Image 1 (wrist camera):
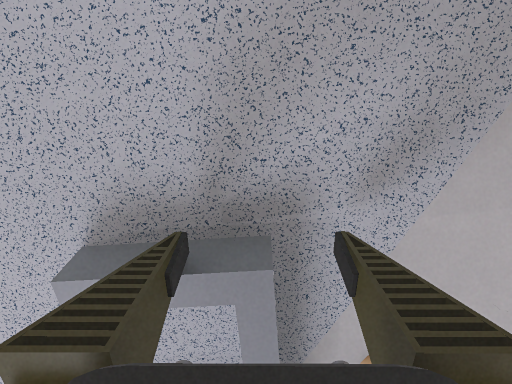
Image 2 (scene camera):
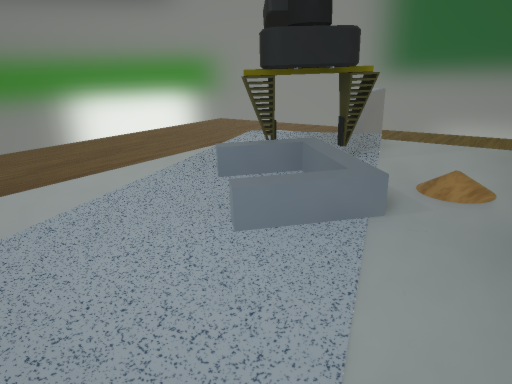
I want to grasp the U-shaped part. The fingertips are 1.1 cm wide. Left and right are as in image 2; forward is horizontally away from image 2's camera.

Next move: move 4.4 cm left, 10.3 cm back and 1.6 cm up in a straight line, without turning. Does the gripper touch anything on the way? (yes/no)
yes
